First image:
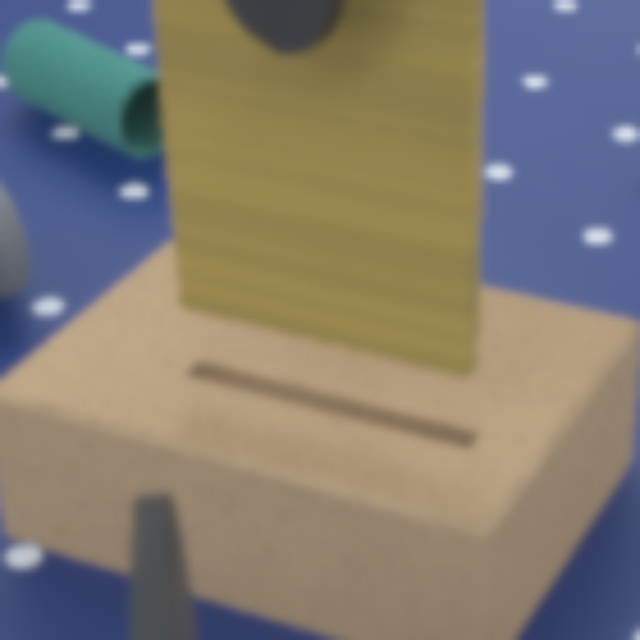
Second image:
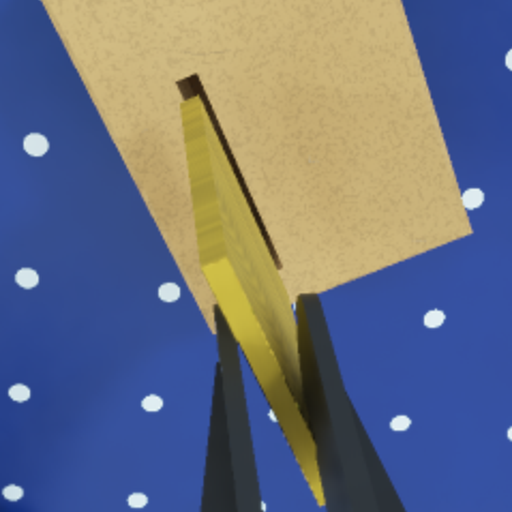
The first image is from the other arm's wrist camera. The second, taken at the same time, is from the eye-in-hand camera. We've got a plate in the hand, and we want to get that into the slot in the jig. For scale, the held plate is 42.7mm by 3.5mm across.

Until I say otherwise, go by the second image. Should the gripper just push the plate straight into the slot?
Yes. It's lined up and straight, so push it straight in.
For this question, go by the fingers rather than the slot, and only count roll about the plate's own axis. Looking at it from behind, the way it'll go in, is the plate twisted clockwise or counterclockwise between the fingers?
counterclockwise
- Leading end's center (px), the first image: (325, 337)
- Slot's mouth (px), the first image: (328, 403)
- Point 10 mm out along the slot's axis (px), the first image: (326, 340)
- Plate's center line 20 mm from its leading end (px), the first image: (320, 200)
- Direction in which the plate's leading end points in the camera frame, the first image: [0.00, 0.81, 0.59]
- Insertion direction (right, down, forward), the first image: [0.00, 0.81, 0.59]
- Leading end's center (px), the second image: (237, 204)
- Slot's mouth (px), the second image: (232, 180)
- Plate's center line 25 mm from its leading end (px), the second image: (251, 272)
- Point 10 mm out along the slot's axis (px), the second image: (237, 203)
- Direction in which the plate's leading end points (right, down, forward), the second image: [-0.10, -0.53, 0.84]
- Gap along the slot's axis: 10.4 mm
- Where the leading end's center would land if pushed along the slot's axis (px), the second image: (232, 180)
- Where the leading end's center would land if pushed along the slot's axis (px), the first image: (327, 403)
